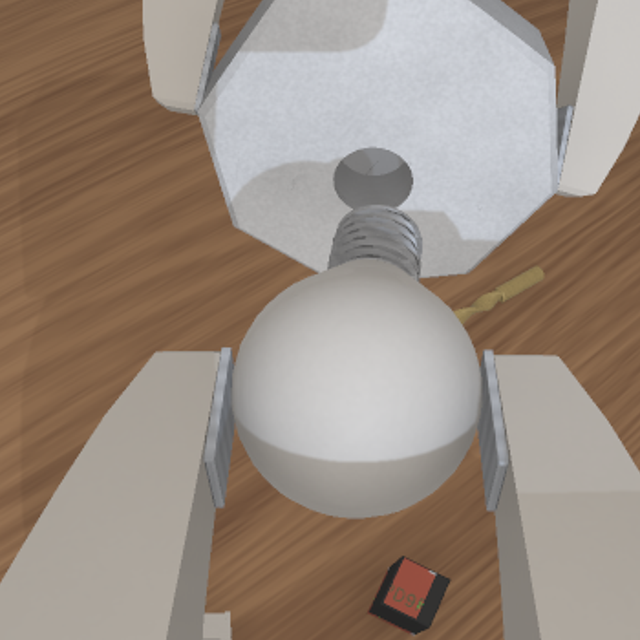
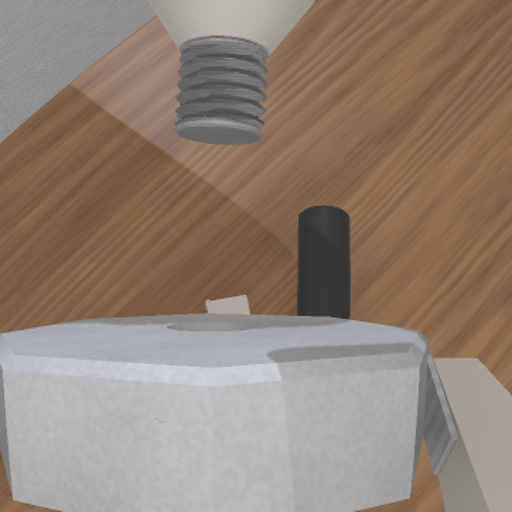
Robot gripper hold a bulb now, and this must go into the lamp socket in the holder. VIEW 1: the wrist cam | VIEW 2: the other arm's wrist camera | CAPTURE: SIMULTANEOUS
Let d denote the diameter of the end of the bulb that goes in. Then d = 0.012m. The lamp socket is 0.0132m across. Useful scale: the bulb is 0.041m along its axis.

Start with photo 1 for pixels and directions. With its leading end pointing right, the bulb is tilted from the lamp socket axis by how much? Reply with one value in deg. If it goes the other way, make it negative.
+5
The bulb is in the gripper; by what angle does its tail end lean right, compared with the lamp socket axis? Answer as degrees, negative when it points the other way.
-5
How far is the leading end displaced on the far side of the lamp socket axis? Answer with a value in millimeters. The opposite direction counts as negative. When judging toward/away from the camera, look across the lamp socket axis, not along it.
-8.0
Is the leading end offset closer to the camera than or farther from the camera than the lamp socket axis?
closer
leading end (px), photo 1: (378, 238)
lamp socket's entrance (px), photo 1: (373, 181)
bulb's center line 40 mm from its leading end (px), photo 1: (343, 484)
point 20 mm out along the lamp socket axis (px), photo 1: (372, 256)
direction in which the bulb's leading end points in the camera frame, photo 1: [0.13, -0.71, 0.69]
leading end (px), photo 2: (218, 135)
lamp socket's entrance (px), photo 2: (212, 326)
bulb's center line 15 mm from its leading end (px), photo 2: (225, 31)
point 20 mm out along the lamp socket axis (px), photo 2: (211, 187)
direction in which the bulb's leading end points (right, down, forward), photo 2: [-0.07, 0.99, 0.14]
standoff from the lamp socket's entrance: 26.0 mm
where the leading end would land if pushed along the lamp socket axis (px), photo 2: (221, 332)
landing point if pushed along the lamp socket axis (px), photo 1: (378, 139)
